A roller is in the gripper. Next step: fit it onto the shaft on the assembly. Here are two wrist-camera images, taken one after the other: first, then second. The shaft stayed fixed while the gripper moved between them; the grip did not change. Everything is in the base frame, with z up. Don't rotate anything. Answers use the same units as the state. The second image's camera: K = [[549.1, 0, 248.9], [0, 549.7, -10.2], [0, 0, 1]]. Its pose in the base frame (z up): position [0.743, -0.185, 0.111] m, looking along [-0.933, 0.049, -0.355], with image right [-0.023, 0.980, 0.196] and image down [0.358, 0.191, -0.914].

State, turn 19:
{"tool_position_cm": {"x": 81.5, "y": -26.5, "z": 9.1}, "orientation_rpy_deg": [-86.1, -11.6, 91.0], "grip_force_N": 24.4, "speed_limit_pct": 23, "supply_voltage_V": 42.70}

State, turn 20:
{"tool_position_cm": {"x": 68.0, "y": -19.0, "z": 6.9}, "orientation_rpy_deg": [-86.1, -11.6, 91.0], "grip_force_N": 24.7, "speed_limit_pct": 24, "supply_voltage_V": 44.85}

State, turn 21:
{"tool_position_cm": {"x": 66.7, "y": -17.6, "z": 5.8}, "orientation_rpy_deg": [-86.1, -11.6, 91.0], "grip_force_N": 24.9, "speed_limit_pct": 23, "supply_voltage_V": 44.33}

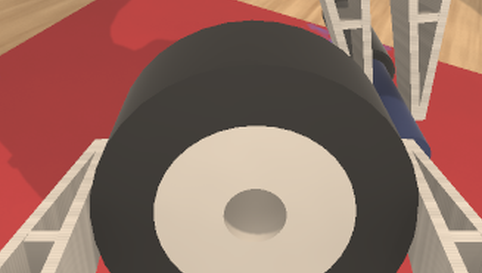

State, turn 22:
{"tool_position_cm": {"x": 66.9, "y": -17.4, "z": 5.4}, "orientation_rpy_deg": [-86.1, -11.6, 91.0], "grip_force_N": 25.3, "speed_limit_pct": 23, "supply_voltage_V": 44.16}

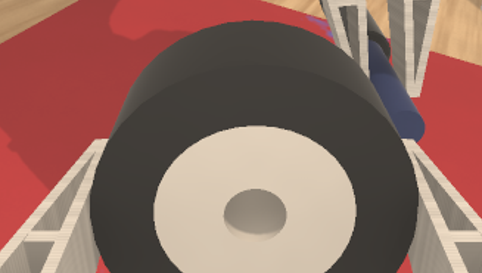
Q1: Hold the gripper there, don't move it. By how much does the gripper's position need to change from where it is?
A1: {"x": 0.0, "y": 0.0, "z": 0.0}
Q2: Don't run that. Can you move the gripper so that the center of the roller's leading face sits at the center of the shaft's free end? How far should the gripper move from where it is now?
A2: {"x": -0.4, "y": 2.6, "z": 0.6}
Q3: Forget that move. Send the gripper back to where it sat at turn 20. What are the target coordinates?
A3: {"x": 68.0, "y": -19.0, "z": 6.9}
